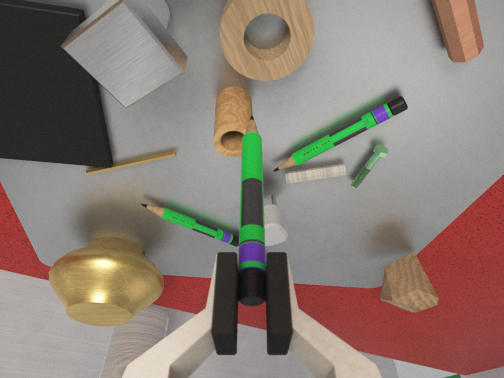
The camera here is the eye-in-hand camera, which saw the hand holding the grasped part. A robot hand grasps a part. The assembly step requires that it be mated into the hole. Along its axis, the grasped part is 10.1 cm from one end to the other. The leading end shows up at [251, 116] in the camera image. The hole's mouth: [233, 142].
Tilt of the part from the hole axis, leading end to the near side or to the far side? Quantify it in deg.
0 deg
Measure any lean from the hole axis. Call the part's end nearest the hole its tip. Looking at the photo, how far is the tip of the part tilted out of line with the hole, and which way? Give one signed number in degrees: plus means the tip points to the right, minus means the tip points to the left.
2°
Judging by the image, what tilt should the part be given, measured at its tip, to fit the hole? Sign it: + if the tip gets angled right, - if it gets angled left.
-2°
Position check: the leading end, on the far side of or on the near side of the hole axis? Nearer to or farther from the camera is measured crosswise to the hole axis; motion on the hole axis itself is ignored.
Near side
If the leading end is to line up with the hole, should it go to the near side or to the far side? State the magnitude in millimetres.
Far side, 17.7 mm
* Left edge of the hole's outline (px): [220, 142]
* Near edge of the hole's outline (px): [233, 131]
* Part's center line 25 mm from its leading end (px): [251, 147]
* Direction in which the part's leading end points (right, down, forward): [0.00, -0.74, 0.67]
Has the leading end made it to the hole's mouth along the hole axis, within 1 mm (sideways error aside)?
Yes
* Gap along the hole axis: 0.2 mm
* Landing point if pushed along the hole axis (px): [251, 116]
